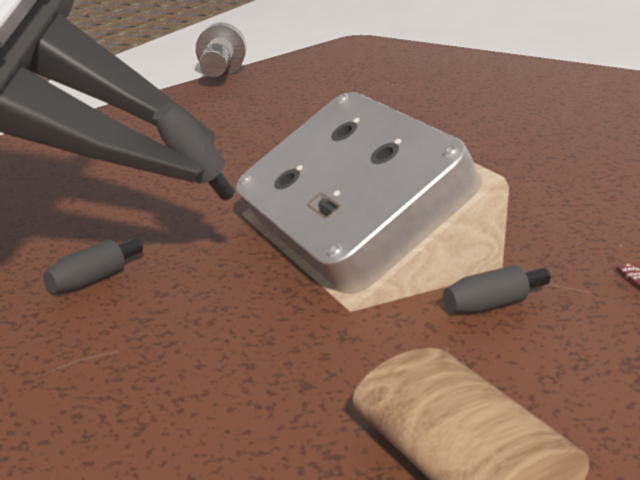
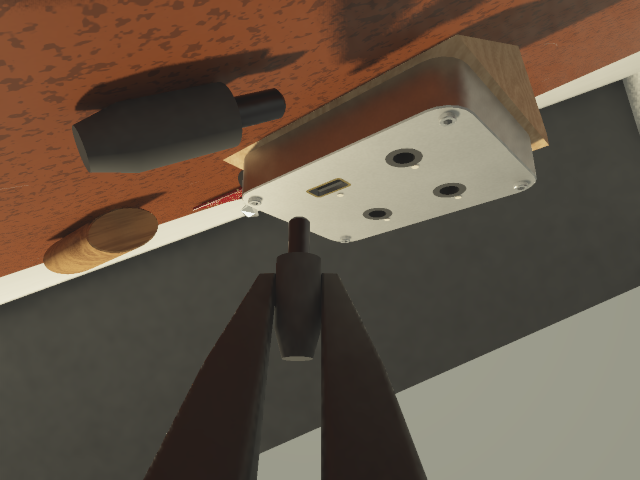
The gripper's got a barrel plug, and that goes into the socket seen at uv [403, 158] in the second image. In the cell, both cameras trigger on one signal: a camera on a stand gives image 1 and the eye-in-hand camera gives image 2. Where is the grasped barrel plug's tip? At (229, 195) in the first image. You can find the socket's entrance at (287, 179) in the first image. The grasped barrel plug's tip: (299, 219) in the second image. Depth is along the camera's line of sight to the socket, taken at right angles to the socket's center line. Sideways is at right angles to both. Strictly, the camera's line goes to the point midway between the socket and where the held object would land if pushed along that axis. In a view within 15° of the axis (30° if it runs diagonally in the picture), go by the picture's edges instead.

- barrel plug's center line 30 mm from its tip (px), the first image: (174, 124)
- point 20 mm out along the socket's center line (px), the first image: (257, 136)
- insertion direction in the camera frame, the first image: [0.48, 0.68, 0.56]
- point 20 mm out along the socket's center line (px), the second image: (408, 224)
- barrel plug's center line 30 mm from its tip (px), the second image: (297, 335)
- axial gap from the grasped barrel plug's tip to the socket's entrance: 20.0 mm
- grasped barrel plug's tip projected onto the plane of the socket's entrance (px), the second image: (300, 151)
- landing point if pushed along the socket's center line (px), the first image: (261, 238)
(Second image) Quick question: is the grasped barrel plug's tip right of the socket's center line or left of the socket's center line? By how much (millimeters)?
left, 28.3 mm
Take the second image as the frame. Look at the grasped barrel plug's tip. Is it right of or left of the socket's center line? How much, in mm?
left, 28.3 mm
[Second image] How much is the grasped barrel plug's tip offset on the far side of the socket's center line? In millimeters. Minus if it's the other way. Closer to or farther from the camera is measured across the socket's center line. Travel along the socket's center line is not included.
-5.6
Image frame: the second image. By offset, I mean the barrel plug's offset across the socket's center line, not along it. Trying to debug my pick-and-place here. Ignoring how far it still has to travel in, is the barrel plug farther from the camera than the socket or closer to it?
Closer
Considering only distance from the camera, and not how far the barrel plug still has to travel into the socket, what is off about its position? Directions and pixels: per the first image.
It is too close to the camera
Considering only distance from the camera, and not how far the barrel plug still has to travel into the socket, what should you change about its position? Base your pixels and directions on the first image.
Move it farther from the camera
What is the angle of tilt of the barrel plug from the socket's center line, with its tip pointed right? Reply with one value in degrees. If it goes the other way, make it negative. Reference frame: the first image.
1
